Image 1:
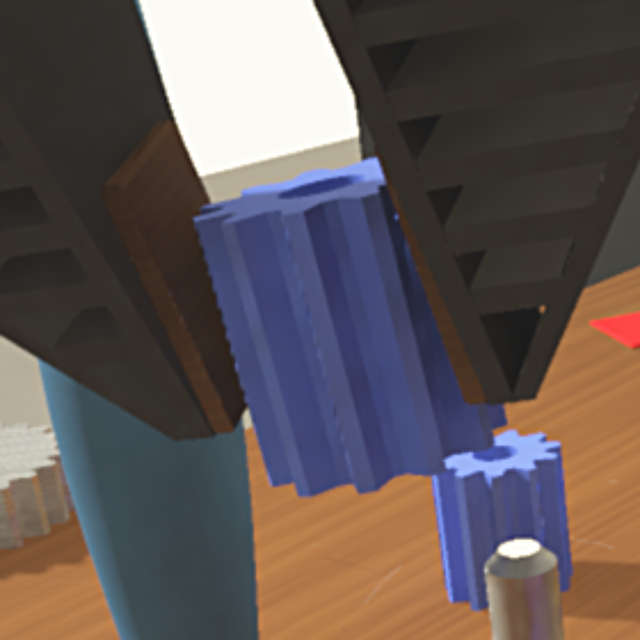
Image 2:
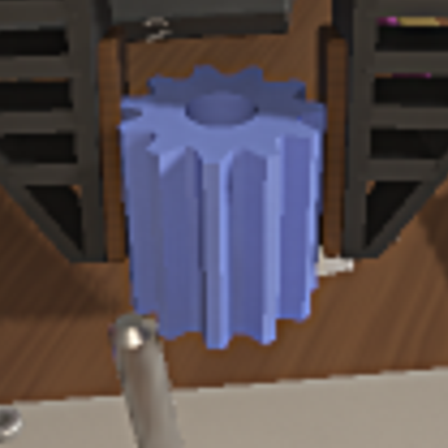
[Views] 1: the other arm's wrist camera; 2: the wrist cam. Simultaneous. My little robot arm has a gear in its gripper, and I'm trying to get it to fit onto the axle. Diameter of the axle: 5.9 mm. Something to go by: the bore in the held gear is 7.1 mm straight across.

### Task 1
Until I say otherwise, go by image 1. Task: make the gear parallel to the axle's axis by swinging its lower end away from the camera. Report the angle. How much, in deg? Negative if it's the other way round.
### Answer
1.0
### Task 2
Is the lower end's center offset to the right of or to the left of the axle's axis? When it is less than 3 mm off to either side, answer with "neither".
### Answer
left
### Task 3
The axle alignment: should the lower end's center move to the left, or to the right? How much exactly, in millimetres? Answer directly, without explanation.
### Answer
right, 9.6 mm
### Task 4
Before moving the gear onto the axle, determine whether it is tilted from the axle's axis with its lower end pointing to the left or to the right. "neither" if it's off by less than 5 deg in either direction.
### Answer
right
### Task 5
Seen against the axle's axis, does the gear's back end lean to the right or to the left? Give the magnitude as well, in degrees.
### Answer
left, 6.4 deg
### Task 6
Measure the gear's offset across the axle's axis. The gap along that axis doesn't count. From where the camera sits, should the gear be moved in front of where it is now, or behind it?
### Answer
in front
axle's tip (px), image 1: (519, 548)
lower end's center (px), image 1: (388, 448)
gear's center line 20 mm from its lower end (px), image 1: (328, 214)
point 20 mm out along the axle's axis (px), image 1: (493, 307)
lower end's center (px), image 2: (223, 288)
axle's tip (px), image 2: (130, 321)
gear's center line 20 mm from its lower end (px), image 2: (221, 129)
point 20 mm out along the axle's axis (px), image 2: (97, 181)
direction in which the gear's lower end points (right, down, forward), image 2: [-0.02, 0.74, 0.68]
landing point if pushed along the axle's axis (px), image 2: (230, 335)
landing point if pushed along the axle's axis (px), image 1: (399, 525)
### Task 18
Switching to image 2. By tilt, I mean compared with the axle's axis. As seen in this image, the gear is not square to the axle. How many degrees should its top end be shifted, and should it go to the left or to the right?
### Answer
6.4 degrees, to the left
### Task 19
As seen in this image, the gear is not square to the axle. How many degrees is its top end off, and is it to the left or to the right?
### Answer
6.4 degrees, to the right
